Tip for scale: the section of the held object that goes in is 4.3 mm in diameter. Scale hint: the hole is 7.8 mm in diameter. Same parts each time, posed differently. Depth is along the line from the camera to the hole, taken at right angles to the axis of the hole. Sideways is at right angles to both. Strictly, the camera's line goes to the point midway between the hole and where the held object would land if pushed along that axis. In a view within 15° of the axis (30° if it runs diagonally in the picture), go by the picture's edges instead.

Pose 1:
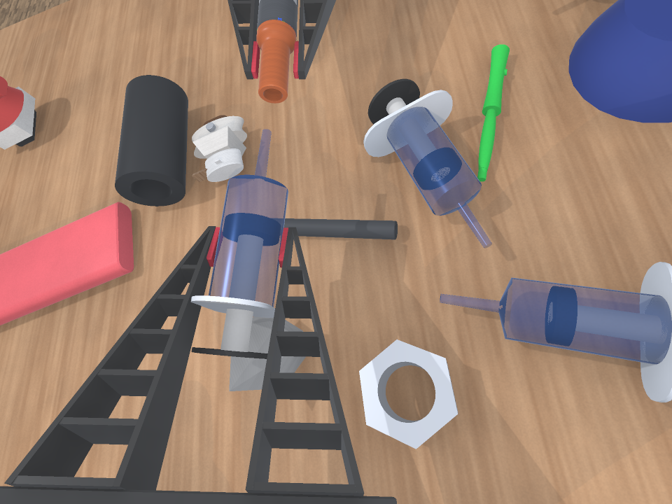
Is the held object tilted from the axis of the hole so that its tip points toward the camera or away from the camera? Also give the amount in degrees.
1° toward

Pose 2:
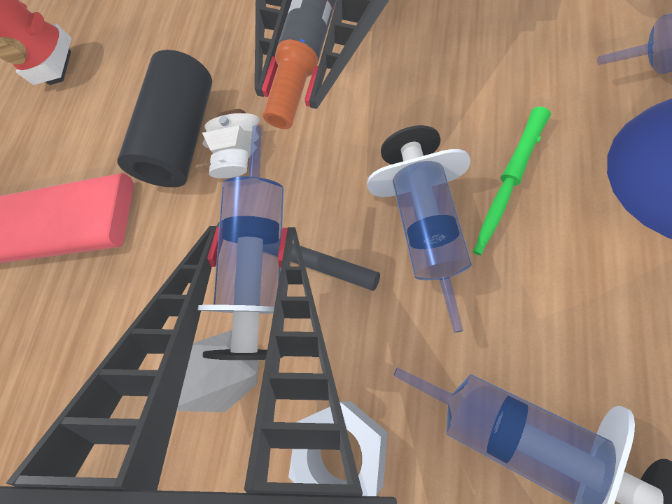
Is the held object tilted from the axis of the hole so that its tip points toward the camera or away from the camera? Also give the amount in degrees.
4° away

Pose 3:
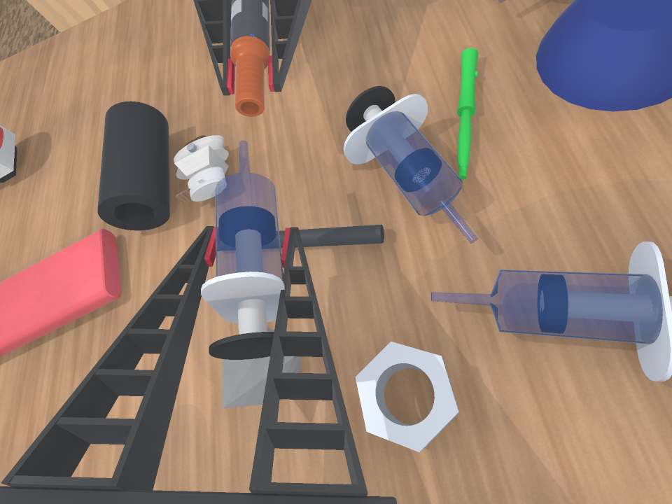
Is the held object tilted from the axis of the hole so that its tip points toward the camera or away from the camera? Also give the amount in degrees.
9° away

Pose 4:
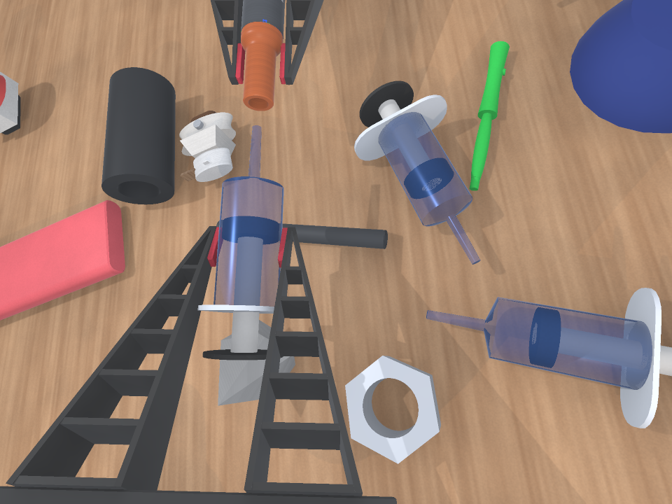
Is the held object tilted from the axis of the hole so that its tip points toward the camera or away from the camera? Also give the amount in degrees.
0°

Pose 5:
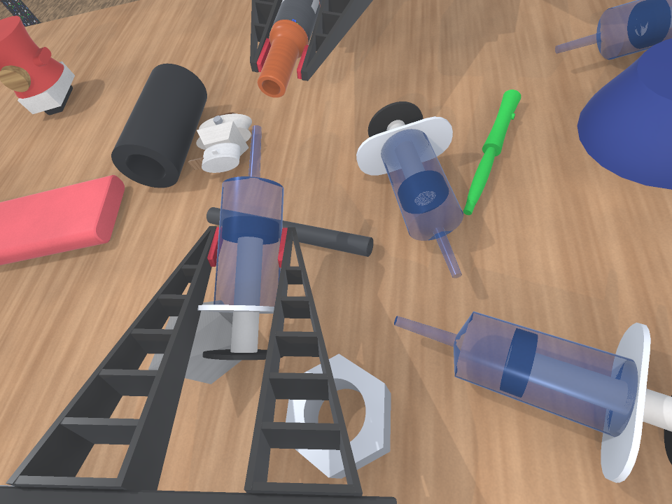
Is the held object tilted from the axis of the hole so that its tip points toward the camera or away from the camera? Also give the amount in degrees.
7° toward

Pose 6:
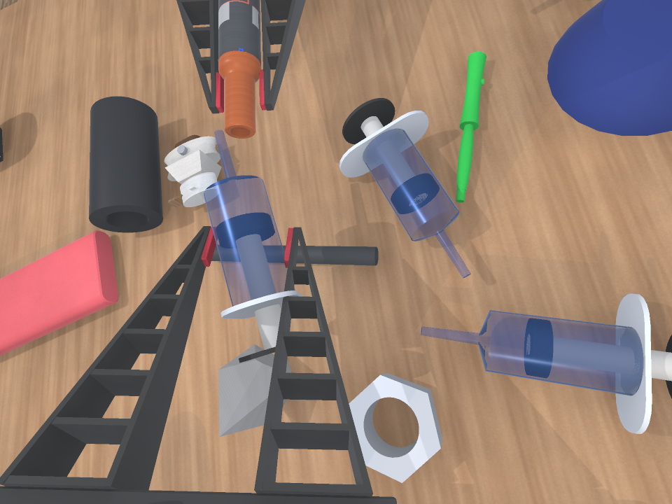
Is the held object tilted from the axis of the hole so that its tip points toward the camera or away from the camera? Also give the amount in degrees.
4° away

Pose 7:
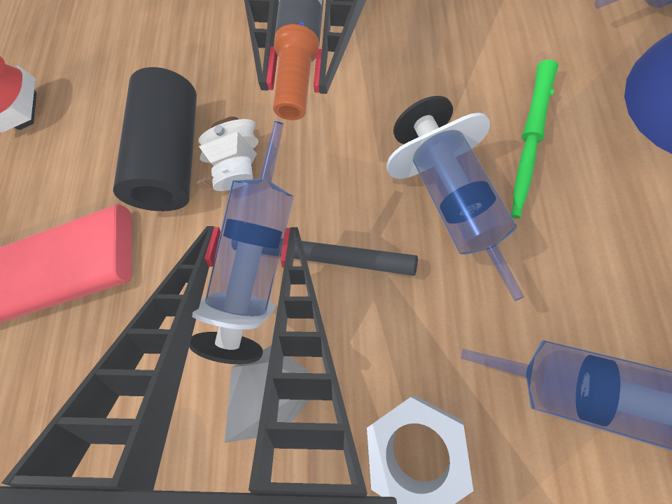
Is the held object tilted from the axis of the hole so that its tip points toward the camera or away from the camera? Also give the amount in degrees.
17° toward
